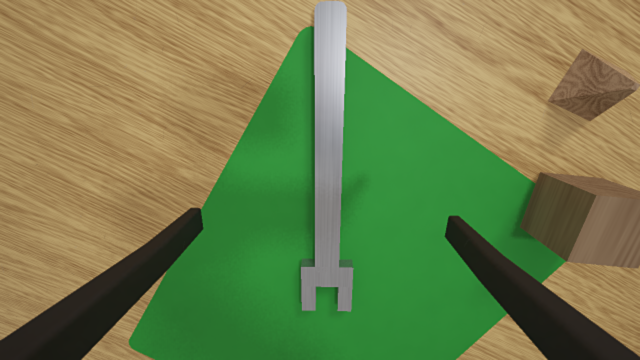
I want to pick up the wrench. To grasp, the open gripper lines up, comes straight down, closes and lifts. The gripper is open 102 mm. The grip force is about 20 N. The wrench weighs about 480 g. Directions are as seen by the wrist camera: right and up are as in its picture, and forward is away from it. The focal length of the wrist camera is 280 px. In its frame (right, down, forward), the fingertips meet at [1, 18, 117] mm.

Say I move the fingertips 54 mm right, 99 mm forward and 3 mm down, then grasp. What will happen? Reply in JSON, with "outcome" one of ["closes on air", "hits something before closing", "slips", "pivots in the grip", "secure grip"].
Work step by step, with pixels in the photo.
Open fingertips: [325, 205] and [458, 209]
Their height above the table: 8 mm
Way in: a finger hits the wrench at [319, 201].
Answer: {"outcome": "hits something before closing"}

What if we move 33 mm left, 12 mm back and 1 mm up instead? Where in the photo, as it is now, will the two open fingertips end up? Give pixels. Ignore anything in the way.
[101, 222] and [372, 230]

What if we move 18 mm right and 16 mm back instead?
[233, 225] and [518, 234]

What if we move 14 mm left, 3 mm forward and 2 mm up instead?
[171, 212] and [409, 220]

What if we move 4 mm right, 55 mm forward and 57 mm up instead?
[245, 115] and [411, 119]
